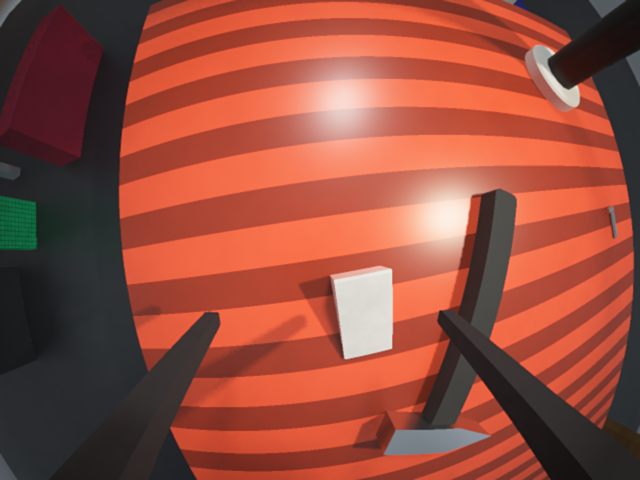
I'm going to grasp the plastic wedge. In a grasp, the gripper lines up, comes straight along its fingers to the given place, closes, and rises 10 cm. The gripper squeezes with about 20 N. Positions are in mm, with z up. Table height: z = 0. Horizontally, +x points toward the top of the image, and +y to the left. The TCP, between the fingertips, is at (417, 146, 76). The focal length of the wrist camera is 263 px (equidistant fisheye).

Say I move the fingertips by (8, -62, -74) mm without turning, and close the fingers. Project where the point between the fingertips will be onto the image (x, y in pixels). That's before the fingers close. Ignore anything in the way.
(410, 276)

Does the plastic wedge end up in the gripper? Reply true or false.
false

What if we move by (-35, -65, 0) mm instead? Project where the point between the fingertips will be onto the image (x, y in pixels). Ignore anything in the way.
(463, 378)

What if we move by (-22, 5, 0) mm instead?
(319, 372)

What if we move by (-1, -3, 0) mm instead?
(339, 323)

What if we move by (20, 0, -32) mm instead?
(327, 264)
